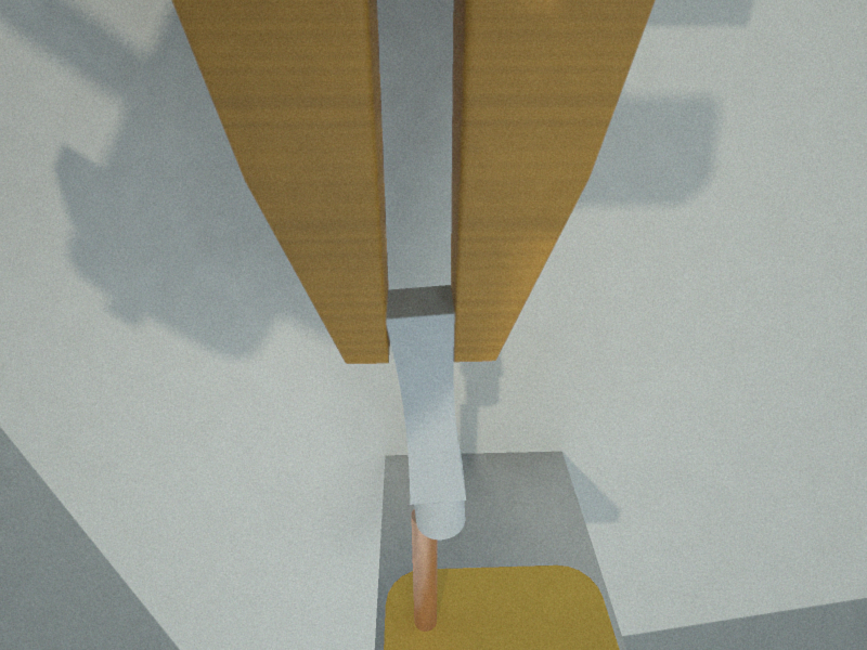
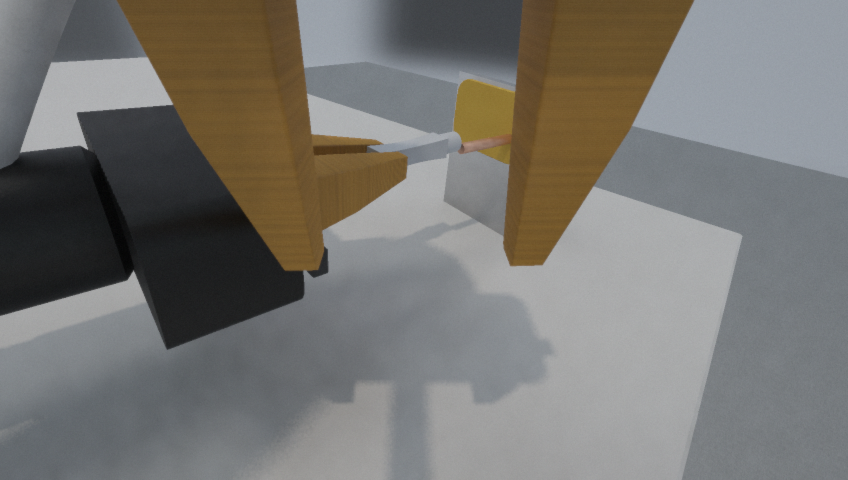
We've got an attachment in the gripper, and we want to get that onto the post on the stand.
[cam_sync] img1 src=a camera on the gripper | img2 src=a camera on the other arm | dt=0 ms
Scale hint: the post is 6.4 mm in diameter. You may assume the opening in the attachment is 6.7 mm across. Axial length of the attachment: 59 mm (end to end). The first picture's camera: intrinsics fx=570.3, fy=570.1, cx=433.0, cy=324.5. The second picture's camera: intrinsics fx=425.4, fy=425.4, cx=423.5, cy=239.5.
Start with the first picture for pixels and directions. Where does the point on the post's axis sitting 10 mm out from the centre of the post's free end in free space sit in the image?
(423, 485)

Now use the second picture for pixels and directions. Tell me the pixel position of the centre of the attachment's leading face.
(454, 141)

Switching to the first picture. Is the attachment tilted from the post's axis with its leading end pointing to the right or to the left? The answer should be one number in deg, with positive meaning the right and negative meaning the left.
4.2

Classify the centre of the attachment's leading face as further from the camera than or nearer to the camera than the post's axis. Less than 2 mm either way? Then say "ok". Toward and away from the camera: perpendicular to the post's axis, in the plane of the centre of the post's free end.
Nearer

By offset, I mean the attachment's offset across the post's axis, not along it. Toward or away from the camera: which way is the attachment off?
Toward the camera

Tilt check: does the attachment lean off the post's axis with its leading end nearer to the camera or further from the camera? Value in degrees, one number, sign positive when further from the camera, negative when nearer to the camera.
0.1

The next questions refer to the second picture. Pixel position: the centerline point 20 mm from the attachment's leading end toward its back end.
(430, 147)

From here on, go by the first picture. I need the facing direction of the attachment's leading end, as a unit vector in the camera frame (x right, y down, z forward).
[0.07, 0.86, 0.51]

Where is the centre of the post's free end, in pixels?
(424, 514)

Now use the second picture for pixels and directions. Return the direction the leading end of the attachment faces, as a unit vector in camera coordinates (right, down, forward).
[0.72, -0.30, 0.62]

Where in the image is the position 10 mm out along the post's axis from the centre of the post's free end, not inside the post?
(448, 151)

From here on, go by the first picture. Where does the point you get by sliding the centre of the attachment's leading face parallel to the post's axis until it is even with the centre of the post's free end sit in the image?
(440, 525)

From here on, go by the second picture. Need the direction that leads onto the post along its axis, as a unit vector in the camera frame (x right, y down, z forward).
[0.77, -0.27, 0.58]

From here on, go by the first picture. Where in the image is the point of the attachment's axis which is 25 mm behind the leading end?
(433, 441)

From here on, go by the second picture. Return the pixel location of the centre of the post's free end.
(460, 148)

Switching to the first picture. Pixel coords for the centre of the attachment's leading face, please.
(440, 520)

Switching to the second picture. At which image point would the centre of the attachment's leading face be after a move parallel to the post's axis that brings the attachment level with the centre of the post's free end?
(456, 141)

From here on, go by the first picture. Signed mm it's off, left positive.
-4 mm

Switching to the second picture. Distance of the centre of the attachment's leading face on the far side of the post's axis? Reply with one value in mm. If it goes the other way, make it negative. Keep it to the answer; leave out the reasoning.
2

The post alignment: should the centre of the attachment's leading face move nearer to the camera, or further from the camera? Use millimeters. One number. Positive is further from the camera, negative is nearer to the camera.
-2
